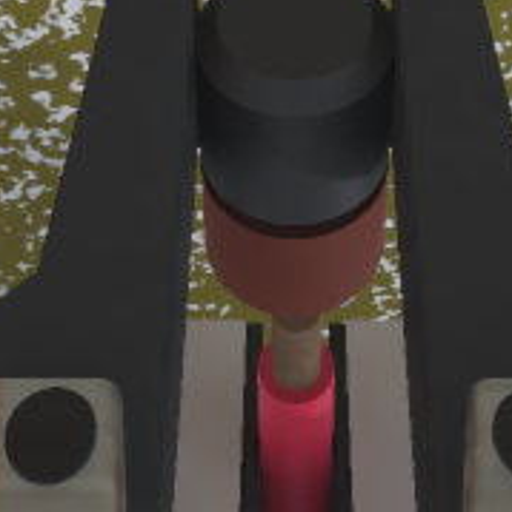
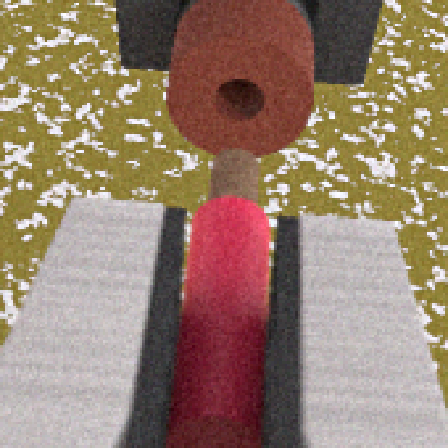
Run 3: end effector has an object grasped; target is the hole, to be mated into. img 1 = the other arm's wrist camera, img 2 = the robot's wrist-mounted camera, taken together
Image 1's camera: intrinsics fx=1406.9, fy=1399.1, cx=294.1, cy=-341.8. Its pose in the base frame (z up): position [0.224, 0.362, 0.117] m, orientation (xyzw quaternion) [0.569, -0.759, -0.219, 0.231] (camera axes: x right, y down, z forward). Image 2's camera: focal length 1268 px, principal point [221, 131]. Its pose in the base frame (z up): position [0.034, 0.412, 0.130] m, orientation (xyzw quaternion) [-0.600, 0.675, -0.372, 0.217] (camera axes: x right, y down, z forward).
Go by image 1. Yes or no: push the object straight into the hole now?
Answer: Yes. It's lined up and straight, so push it straight in.
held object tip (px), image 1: [296, 309]
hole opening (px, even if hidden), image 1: [294, 233]
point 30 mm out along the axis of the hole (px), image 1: [294, 438]
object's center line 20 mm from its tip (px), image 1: [295, 439]
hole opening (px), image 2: [239, 100]
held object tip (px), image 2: [235, 166]
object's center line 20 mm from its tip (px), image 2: [223, 326]
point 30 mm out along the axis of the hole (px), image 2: [221, 322]
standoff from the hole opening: 10.3 mm
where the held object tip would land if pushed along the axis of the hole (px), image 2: [240, 101]
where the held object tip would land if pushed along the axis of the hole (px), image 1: [296, 231]
